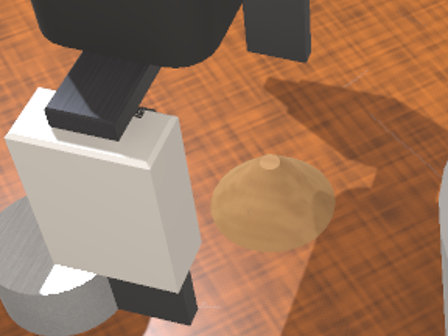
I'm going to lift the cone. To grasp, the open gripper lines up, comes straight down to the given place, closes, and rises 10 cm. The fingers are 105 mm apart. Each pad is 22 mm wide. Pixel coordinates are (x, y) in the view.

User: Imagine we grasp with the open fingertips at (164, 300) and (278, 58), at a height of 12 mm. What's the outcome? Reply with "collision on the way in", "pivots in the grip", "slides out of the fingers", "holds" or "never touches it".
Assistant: slides out of the fingers
